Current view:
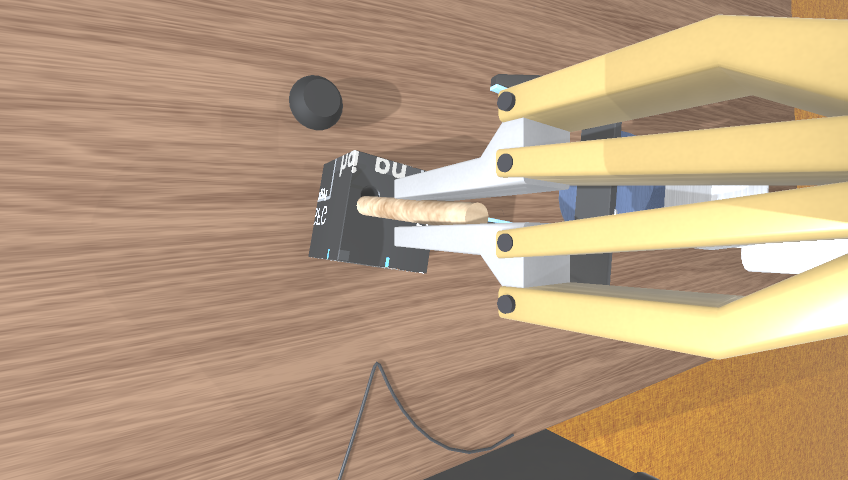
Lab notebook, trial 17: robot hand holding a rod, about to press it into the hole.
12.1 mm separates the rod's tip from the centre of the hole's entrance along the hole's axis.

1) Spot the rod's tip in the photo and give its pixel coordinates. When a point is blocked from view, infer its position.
(365, 205)

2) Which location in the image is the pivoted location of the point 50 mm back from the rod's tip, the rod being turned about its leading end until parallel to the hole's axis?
(423, 195)

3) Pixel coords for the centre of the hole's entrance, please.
(370, 196)

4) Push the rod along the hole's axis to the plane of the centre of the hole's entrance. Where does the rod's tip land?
(355, 207)

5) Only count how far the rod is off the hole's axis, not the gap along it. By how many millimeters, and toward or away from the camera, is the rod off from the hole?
9 mm toward the camera.

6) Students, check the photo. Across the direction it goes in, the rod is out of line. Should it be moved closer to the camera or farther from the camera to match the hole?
Farther

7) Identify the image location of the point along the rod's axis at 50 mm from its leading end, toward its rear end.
(423, 211)

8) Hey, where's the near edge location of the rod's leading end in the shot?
(356, 207)

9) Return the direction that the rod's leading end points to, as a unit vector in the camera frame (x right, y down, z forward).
[-0.52, -0.11, 0.85]

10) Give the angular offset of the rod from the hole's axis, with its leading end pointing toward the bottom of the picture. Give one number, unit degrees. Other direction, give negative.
-6
